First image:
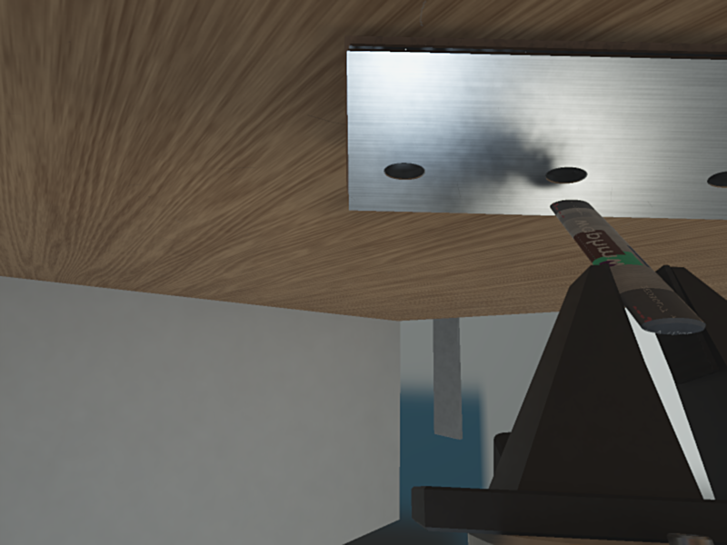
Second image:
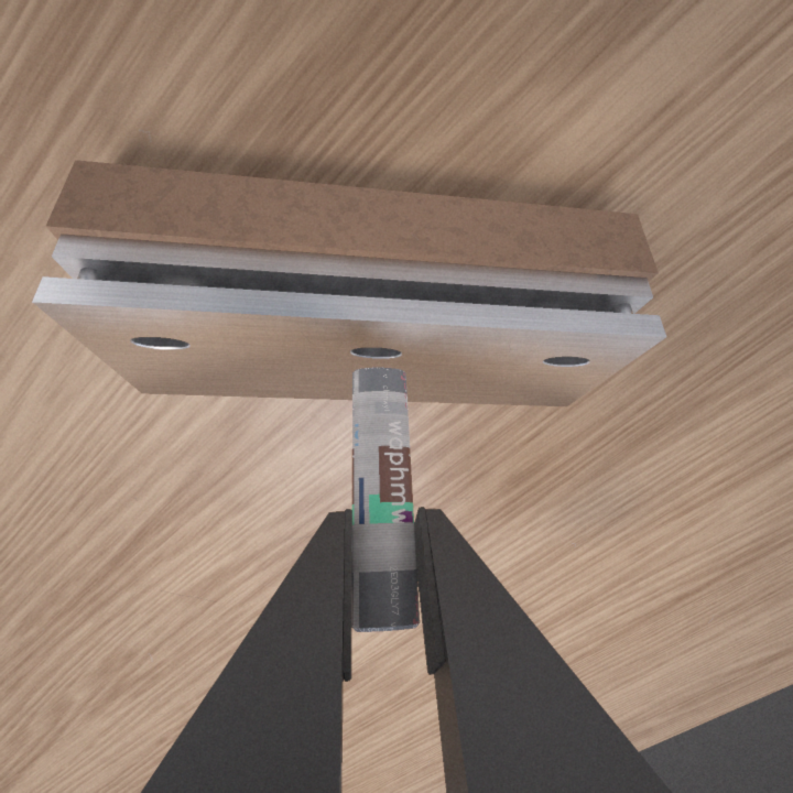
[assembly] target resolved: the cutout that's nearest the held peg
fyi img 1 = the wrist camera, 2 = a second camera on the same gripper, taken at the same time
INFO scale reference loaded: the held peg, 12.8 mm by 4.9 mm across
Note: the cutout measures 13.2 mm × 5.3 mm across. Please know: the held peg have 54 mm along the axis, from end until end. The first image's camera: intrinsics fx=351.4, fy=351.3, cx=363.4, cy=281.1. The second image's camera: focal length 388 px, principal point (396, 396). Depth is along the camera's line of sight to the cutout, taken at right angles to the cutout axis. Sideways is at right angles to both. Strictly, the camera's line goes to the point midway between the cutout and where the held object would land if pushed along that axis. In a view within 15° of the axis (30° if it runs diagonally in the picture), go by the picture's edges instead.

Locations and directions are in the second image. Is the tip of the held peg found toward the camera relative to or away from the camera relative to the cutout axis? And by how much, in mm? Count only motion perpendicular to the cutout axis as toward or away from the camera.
Toward, 6 mm
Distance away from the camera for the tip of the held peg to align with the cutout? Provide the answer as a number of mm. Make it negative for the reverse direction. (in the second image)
6
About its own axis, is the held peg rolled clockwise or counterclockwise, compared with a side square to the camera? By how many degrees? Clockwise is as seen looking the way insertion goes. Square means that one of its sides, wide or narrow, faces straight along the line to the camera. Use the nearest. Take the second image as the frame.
Clockwise, 4 degrees
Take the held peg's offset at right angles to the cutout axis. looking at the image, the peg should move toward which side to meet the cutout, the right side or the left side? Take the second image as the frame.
the left side
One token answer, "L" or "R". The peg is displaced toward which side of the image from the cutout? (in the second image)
R
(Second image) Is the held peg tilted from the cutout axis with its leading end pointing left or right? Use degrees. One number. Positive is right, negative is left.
-1
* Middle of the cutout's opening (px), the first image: (566, 175)
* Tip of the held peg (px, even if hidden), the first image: (569, 205)
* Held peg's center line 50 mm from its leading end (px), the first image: (663, 315)
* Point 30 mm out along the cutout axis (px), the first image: (614, 221)
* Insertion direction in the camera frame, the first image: [0.02, -0.64, 0.77]
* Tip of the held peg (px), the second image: (379, 370)
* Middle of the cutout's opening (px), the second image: (376, 353)
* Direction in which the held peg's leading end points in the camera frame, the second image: [-0.04, -0.92, 0.39]
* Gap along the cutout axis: 8 mm
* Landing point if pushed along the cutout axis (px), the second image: (379, 340)
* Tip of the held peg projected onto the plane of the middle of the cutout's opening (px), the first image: (558, 193)
